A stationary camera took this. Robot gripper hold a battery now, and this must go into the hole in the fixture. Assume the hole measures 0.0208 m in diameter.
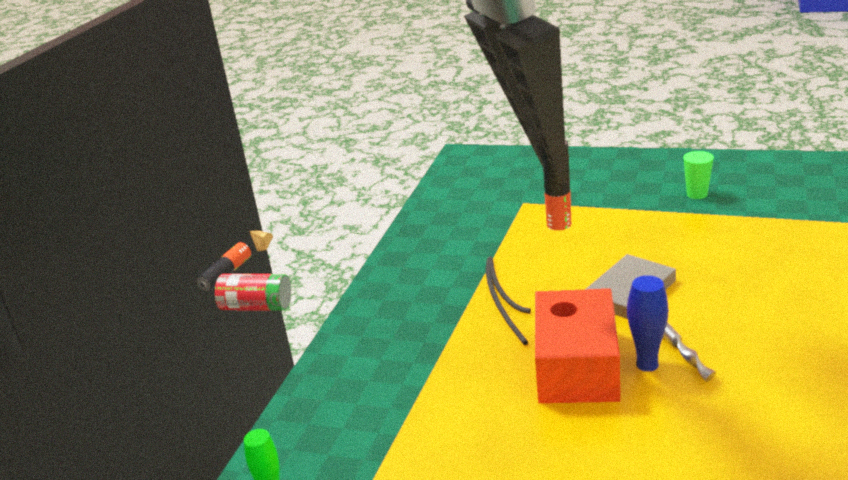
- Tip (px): (559, 224)
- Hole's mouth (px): (563, 309)
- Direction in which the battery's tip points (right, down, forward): [0.12, 0.86, 0.49]
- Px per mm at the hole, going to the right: 1.3
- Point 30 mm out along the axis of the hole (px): (562, 276)
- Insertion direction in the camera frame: [0.11, 0.87, 0.49]
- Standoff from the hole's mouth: 74.8 mm
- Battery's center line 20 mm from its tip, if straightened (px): (557, 200)
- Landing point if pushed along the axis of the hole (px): (563, 309)
